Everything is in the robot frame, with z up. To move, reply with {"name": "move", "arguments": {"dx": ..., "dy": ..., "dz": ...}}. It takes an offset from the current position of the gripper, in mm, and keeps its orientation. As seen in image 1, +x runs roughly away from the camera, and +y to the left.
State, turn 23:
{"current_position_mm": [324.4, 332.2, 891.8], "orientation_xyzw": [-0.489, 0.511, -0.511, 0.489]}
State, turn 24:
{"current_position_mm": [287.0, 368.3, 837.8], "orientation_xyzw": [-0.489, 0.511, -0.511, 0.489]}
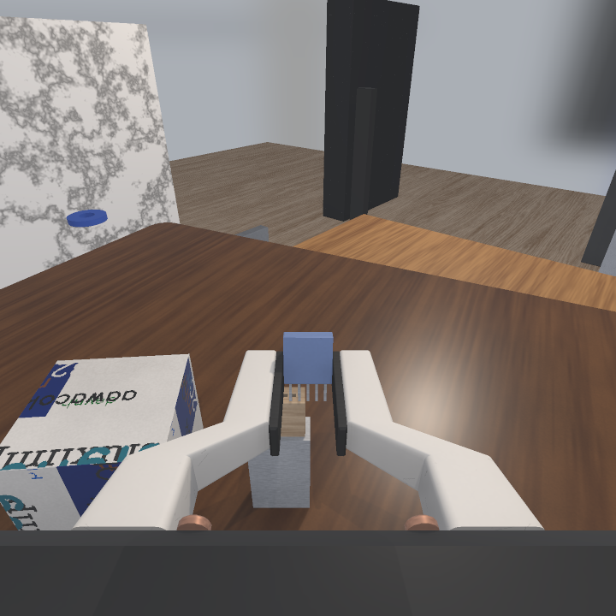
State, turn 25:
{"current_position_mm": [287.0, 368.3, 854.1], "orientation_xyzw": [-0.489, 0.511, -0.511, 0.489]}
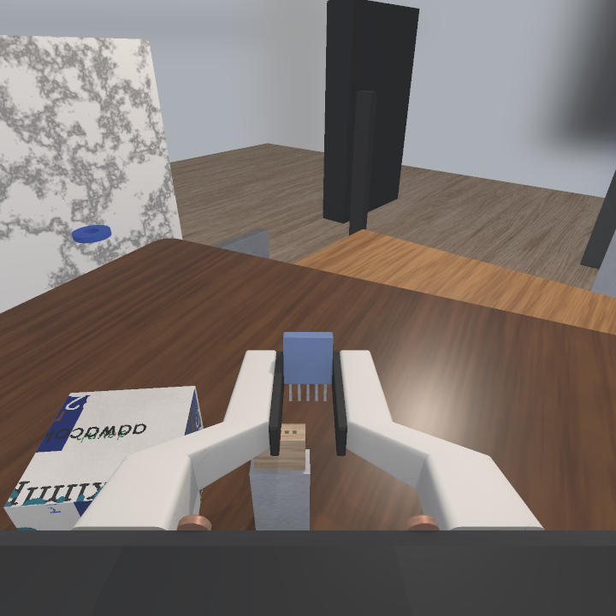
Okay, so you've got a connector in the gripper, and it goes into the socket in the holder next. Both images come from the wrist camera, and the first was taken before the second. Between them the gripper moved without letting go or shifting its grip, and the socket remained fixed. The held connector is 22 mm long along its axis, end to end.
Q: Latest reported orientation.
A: [-0.489, 0.511, -0.511, 0.489]
